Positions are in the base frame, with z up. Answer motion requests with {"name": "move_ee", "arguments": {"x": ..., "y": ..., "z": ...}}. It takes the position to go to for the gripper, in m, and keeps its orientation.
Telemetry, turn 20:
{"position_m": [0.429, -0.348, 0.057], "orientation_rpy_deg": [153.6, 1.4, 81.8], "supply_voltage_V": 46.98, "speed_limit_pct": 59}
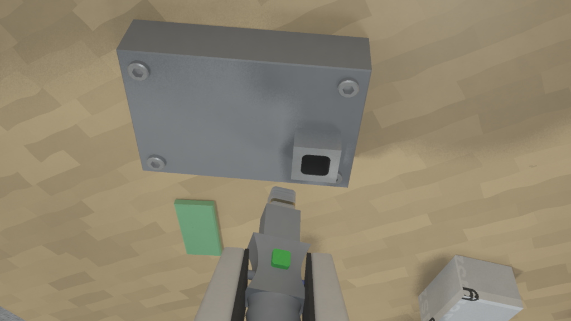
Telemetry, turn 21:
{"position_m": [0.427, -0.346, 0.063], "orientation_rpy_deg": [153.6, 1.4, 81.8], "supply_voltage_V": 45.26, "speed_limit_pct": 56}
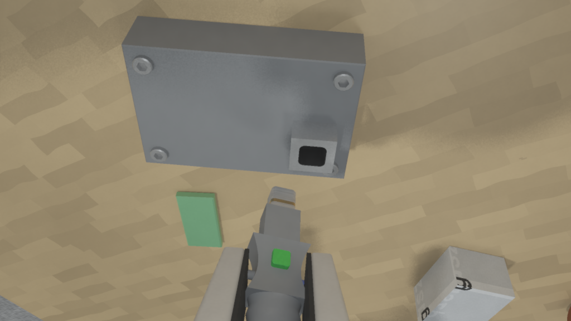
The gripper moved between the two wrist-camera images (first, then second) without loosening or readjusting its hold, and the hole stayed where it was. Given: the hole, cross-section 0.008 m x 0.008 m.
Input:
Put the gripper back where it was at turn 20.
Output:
{"name": "move_ee", "arguments": {"x": 0.429, "y": -0.348, "z": 0.057}}

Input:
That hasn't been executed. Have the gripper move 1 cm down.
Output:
{"name": "move_ee", "arguments": {"x": 0.427, "y": -0.346, "z": 0.053}}
